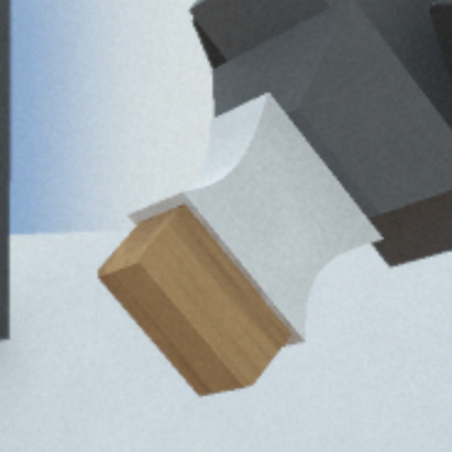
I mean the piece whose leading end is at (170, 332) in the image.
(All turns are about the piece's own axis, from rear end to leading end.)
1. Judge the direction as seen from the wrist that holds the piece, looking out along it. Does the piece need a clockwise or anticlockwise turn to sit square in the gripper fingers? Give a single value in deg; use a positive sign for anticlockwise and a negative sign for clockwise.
22
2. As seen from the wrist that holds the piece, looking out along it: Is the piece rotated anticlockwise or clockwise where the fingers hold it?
clockwise
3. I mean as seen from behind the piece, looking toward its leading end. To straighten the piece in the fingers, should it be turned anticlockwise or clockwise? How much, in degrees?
anticlockwise, 22°
